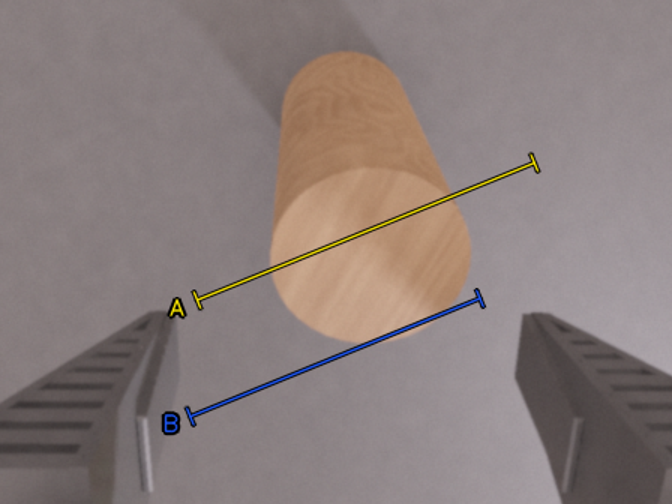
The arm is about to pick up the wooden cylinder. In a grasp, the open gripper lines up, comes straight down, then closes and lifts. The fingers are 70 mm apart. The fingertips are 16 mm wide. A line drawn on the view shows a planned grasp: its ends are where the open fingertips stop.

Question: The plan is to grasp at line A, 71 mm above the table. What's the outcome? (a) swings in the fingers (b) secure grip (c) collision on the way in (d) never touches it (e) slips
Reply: b
